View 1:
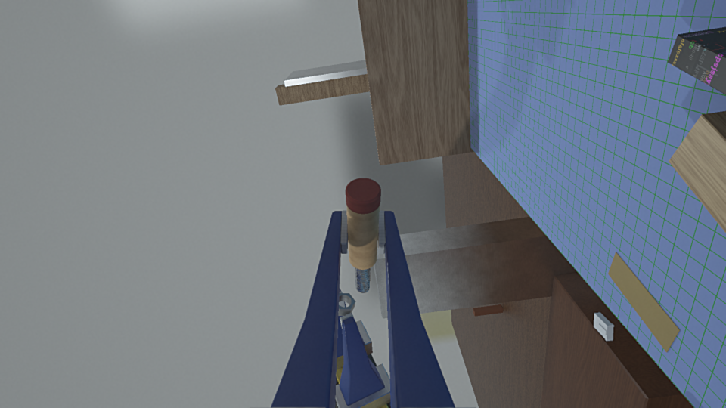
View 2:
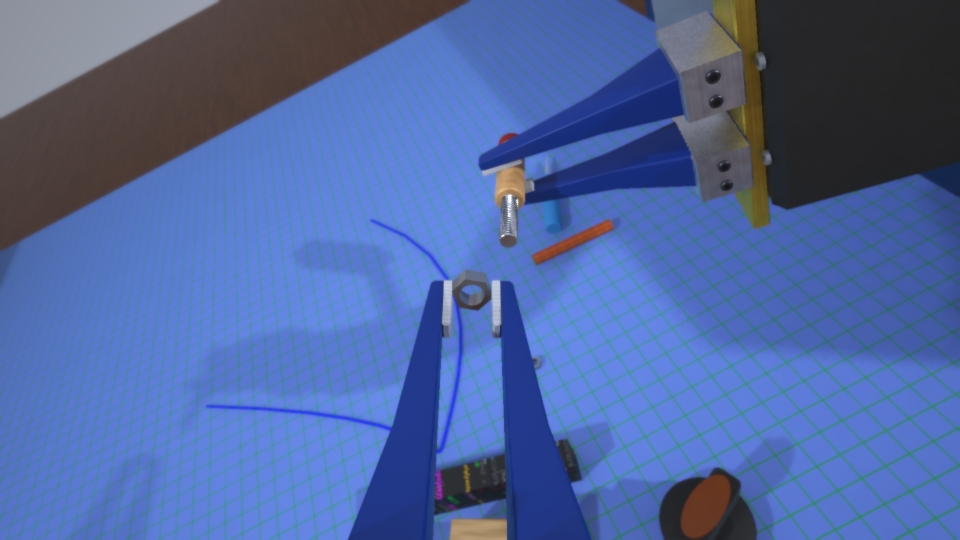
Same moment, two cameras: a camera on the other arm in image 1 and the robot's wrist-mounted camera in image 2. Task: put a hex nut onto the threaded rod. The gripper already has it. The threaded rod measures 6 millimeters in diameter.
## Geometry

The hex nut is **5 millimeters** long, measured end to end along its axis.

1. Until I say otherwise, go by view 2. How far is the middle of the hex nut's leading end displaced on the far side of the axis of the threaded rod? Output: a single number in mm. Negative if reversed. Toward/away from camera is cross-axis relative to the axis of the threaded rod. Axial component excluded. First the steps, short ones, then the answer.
View 2: leading end at (471, 284), threaded rod at (508, 241)
View 1: leading end at (344, 301), threaded rod at (362, 287)
Let g be the gap along the axis, d the offset away from view 2's camera, and s the offset to the right in view 2
s ≈ -9.9 mm
In view 2 it looks 12.4 mm out along the axis: 0.66 g + 0.75 d + 0.03 s = 12.4
In view 1 it looks 6.4 mm out along the axis: 0.49 g - 0.38 d + 0.79 s = 6.4
Solving: g = 25.1 mm, d = -5.1 mm
=> -5.1
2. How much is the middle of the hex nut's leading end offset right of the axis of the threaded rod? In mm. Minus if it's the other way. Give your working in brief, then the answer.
Leading end at (471, 284), threaded rod at (508, 241)
Gap along the axis ≈ 25.0 mm
Pushed straight on, it lands at (477, 227)
Its miss has a component of 31.2 px left
Scale that way ≈ 3.16 px/mm
Offset = 31.2 / 3.16 = 9.9 mm
=> -9.9
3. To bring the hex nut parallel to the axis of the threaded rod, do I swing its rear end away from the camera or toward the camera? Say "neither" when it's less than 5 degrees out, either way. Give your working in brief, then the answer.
Leading end at (471, 284)
10 mm back along its center line: (471, 306)
If it were straight, that would be at (469, 311)
The difference has a component of 4.9 px toward the camera
At about 2.51 px/mm, that's 4.9 / 2.51 = 2.0 mm
Its rear end leans asin(2.0 / 10) = 12° that way, so its leading end points away from the camera
=> Away
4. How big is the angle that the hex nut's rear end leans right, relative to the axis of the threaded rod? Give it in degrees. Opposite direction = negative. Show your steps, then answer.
Leading end at (471, 284)
10 mm back along its center line: (471, 306)
If it were straight, that would be at (469, 311)
The difference has a component of 2.4 px right
At about 3.79 px/mm, that's 2.4 / 3.79 = 0.6 mm
Its rear end leans asin(0.6 / 10) = 3° that way, so its leading end points left
=> 3
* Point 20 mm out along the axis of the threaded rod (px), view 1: (362, 309)
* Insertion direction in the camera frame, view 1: [0.00, -0.66, -0.75]
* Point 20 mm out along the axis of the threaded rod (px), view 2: (506, 286)
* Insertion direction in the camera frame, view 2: [0.06, -0.70, 0.72]
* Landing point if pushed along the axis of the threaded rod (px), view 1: (342, 273)
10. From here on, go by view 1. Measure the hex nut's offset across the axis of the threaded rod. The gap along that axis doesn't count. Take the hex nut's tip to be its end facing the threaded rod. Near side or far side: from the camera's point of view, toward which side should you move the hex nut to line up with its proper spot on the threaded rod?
Near side
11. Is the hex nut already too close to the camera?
No
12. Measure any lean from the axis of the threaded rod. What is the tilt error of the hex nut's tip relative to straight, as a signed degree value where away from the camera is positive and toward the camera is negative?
+8°
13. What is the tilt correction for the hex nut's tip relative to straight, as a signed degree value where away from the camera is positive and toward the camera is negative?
-8°
